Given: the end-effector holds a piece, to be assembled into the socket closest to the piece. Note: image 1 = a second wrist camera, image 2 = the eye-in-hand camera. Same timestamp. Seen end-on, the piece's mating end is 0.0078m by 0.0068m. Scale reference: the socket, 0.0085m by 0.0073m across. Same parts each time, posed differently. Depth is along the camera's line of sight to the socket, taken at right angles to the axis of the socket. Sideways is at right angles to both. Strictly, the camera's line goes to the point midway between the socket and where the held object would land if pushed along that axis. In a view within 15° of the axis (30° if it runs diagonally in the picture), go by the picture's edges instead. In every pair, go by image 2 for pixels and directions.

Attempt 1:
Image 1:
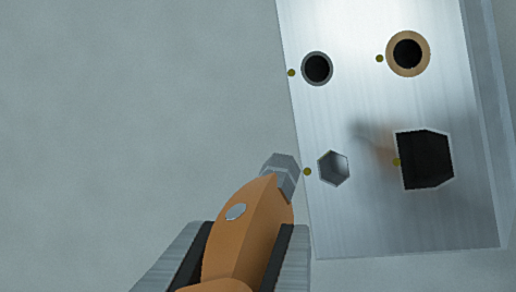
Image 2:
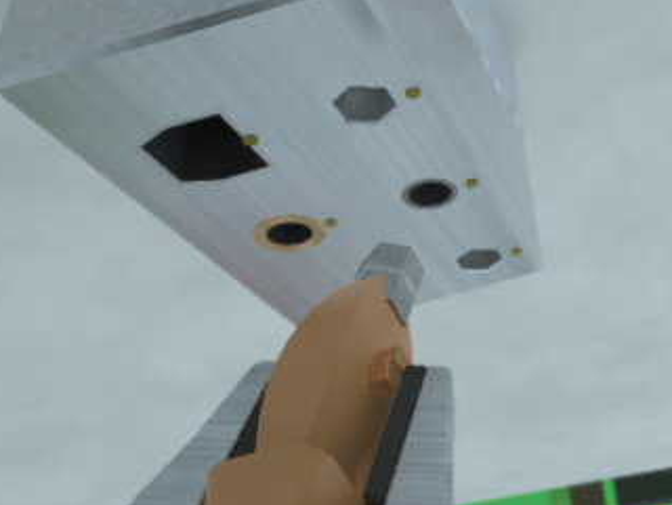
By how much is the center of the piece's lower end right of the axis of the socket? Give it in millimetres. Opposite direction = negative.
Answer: 3.2

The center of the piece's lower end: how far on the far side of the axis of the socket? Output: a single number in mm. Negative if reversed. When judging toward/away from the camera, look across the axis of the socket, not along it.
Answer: 5.2

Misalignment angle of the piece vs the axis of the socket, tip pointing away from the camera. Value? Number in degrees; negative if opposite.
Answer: 22

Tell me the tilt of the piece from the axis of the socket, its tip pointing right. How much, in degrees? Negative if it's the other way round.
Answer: 17

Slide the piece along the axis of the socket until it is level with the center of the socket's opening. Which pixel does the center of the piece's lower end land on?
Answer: (389, 128)

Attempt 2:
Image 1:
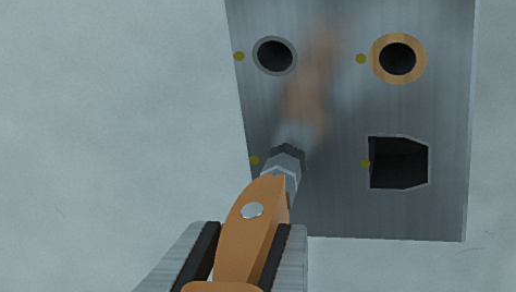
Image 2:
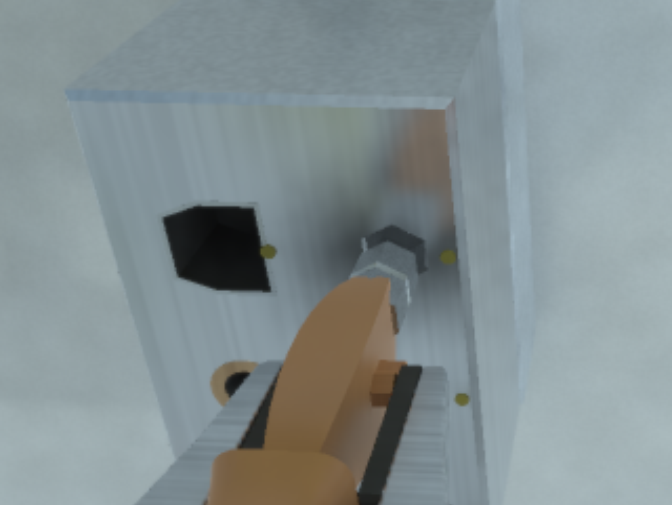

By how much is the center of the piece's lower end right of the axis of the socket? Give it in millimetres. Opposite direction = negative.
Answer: 0.0

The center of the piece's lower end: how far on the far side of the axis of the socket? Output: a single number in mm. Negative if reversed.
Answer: 0.0

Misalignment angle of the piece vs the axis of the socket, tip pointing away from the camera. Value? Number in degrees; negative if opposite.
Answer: 0

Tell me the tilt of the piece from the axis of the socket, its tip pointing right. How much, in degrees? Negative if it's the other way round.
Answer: 0

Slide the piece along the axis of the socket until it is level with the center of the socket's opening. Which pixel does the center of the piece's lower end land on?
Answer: (394, 254)
